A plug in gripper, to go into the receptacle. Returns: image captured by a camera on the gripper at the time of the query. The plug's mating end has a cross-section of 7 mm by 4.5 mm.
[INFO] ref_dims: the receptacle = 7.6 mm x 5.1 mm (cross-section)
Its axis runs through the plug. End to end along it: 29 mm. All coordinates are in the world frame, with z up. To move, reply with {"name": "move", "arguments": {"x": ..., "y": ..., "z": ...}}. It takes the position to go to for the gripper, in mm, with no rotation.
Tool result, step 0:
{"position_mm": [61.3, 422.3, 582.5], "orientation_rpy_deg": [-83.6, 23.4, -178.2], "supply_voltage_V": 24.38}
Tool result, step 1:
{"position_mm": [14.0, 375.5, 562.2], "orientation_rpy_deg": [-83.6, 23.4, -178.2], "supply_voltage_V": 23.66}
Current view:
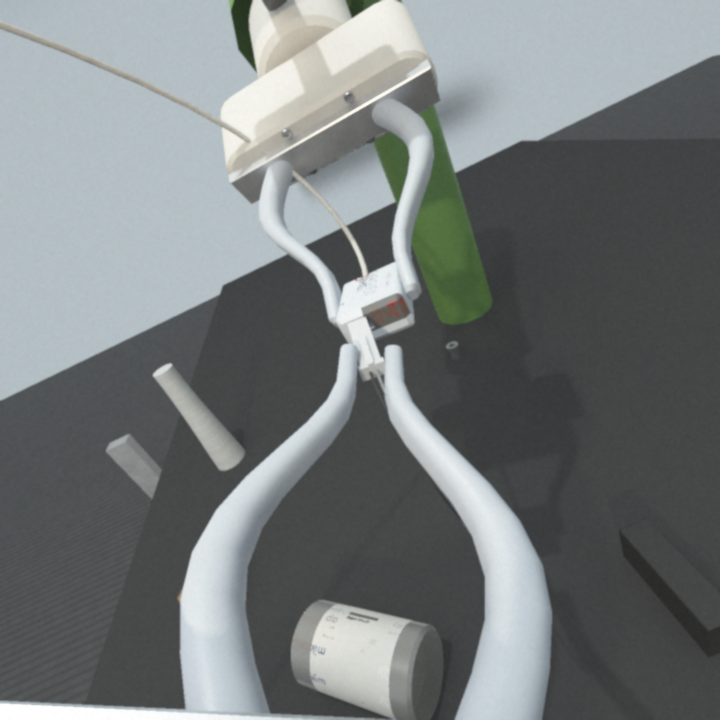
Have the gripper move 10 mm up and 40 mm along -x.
{"name": "move", "arguments": {"x": -26.0, "y": 375.5, "z": 572.2}}
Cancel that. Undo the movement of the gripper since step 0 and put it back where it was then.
{"name": "move", "arguments": {"x": 61.3, "y": 422.3, "z": 582.5}}
